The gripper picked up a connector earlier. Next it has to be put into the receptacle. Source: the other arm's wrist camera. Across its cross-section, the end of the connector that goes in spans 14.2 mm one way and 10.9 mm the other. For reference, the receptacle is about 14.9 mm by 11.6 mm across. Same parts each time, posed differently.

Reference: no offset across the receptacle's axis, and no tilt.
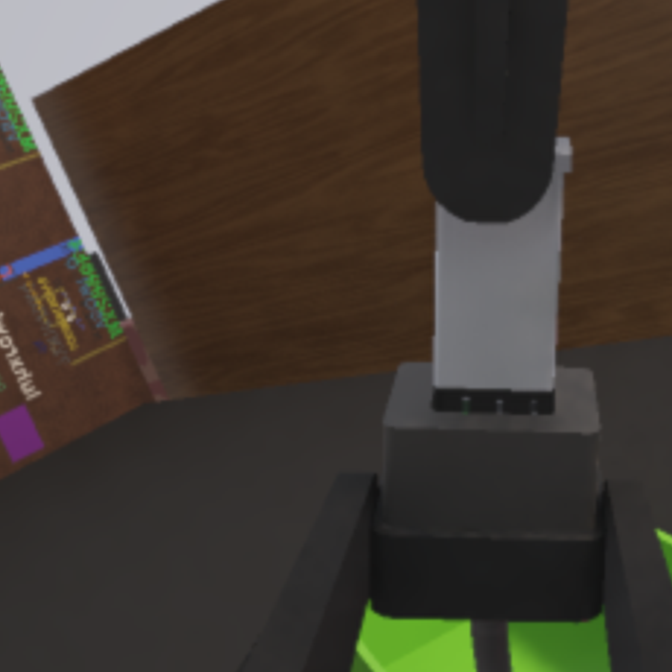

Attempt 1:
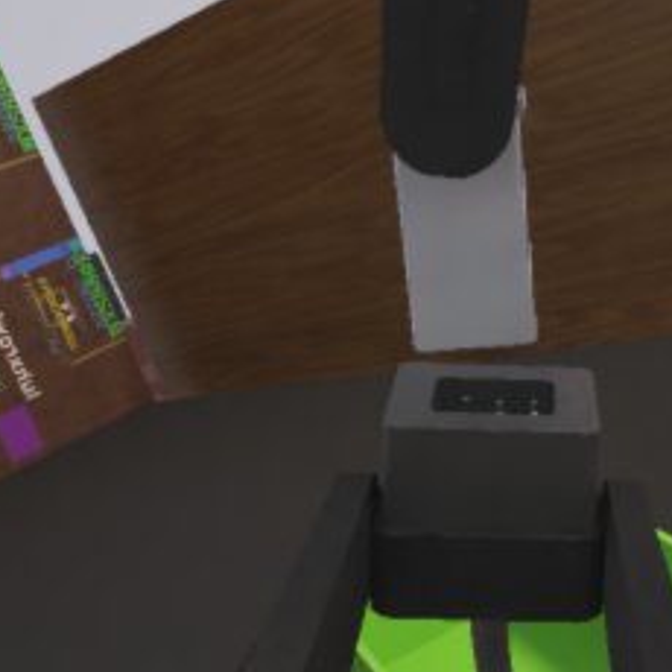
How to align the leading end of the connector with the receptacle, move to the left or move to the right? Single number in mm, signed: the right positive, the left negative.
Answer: 2.3
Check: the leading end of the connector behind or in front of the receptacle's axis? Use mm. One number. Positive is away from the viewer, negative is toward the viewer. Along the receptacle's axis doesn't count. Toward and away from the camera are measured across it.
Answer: -0.2
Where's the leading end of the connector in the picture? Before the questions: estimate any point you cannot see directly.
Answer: (476, 334)

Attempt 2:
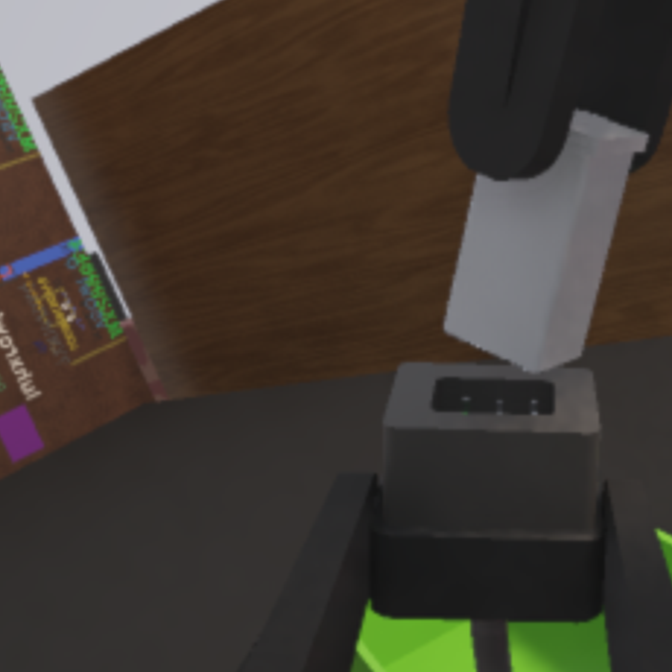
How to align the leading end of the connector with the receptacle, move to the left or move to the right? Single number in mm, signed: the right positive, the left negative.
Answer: -2.0
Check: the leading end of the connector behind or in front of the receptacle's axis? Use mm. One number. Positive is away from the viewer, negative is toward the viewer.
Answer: 0.1
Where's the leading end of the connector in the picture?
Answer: (512, 344)

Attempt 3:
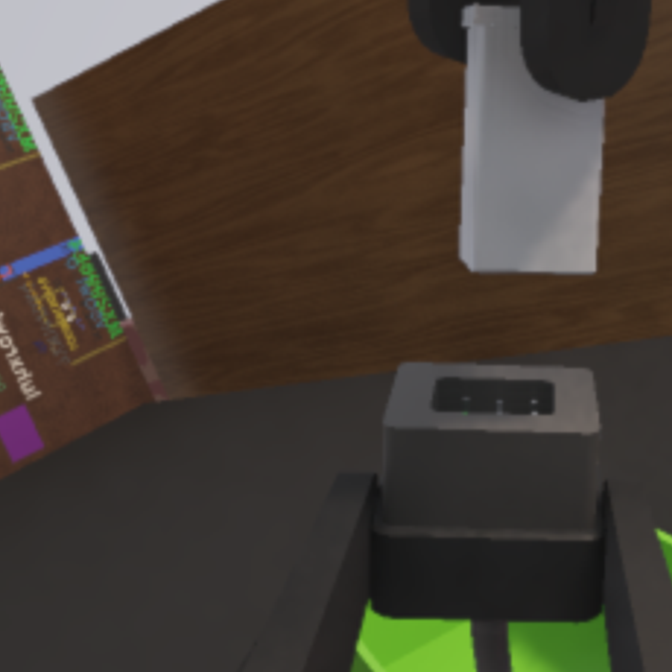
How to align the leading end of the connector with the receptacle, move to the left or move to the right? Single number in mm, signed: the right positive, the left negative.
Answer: -3.2
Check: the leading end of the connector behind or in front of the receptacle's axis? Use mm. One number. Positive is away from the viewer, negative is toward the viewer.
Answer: -5.0
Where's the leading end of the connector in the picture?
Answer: (526, 266)
